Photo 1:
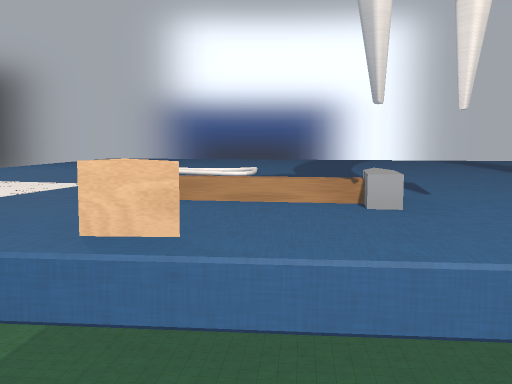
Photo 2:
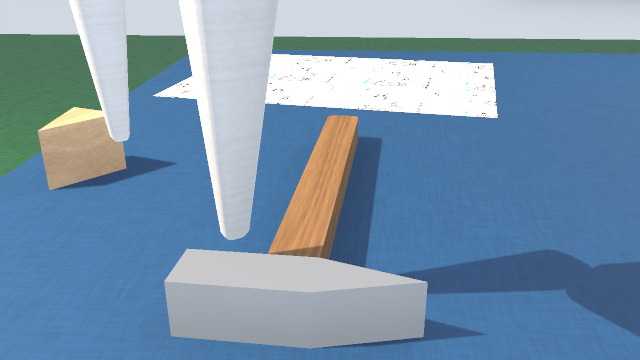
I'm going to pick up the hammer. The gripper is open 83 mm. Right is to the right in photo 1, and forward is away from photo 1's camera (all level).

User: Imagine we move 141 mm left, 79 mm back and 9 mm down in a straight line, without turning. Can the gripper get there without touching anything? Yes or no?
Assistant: Yes
